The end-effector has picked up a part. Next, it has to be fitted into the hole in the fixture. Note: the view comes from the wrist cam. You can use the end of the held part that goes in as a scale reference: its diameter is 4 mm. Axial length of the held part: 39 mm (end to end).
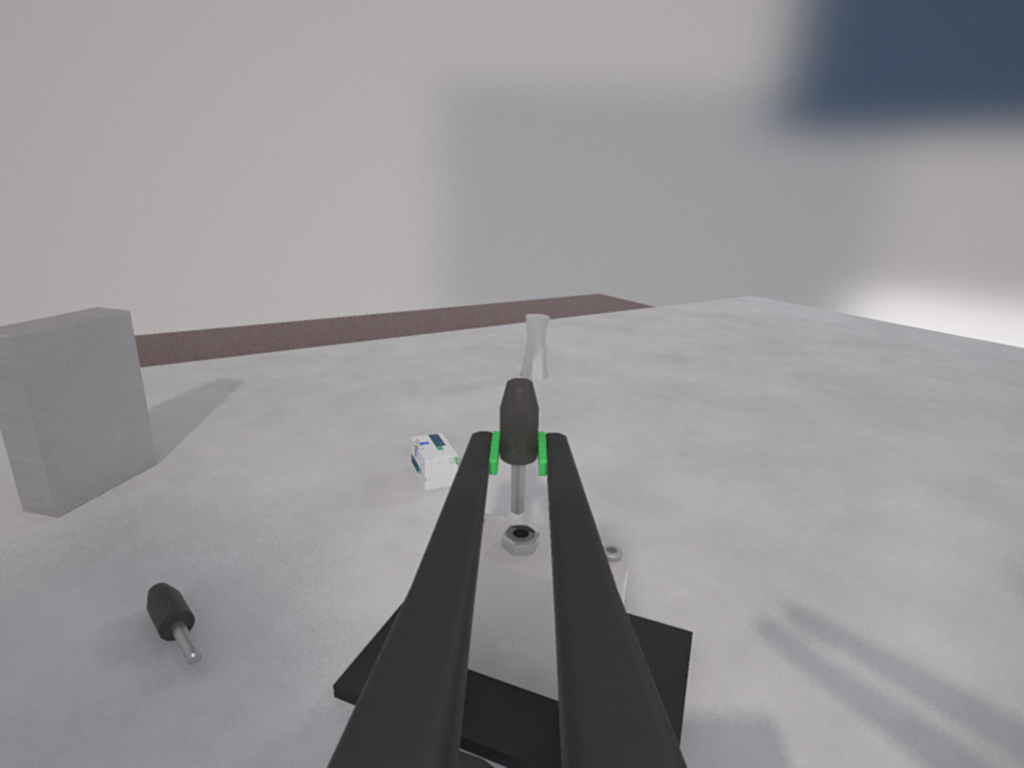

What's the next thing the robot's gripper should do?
Swing the part's rear end 4° to the far side, pivoting on its leading end. Shift the part 1 mm right. Then guide it straight in.
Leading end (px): (517, 511)
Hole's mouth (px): (520, 533)
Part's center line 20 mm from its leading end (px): (518, 449)
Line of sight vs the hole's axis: 56°
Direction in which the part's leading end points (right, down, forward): [-0.01, 0.92, 0.39]
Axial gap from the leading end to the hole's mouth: 7 mm
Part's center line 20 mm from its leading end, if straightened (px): (521, 446)
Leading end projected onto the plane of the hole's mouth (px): (516, 532)
